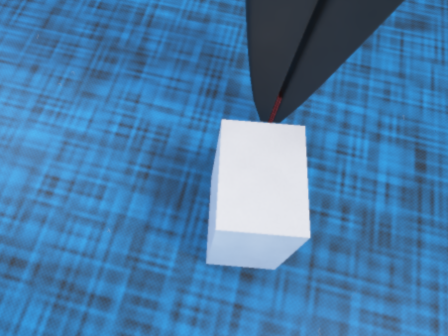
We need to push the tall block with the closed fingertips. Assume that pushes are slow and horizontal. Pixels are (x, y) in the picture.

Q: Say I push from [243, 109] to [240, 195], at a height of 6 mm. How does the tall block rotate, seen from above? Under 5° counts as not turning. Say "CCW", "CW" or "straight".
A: straight
